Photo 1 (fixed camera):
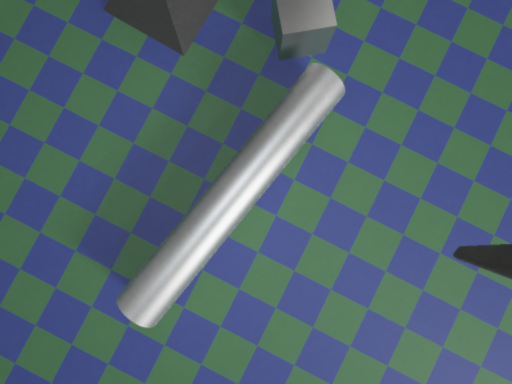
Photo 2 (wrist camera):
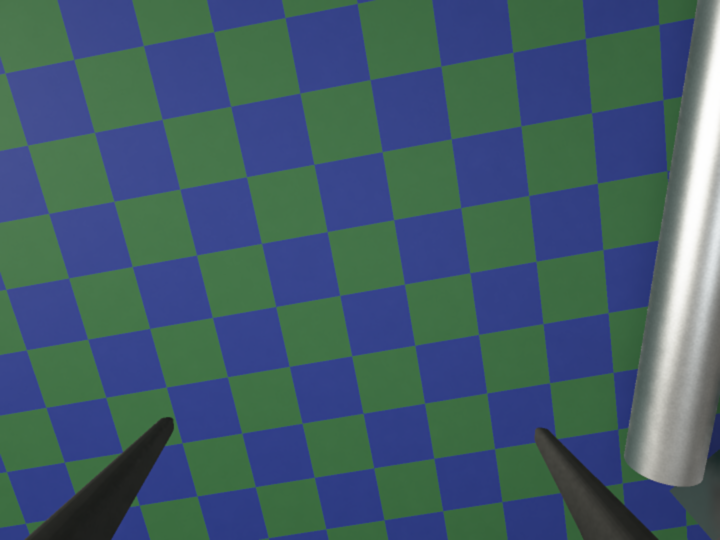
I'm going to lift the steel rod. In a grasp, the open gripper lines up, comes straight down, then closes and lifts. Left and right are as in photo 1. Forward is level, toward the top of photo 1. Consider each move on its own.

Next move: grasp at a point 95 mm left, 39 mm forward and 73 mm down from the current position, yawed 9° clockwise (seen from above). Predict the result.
It's held firmly, and lifts cleanly.

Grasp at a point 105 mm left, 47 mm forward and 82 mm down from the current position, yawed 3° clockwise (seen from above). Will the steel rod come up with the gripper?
Yes

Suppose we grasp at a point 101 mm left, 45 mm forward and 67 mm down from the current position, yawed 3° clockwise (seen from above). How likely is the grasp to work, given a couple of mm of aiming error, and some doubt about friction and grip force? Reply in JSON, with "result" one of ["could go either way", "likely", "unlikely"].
{"result": "could go either way"}

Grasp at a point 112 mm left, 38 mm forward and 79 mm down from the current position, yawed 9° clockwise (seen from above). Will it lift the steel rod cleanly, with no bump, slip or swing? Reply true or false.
true

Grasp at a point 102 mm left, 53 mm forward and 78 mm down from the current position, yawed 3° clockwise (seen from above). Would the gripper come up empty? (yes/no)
no

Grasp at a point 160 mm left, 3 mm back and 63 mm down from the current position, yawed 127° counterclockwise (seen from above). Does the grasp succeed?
No

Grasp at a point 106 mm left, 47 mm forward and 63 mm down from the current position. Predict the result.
It slips out of the fingers as they lift.

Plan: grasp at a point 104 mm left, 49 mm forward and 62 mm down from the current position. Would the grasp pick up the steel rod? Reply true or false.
false

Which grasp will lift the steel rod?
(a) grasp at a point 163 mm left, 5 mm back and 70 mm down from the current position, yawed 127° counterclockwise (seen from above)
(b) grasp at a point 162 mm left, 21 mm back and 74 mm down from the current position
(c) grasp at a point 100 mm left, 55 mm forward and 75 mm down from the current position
(c)
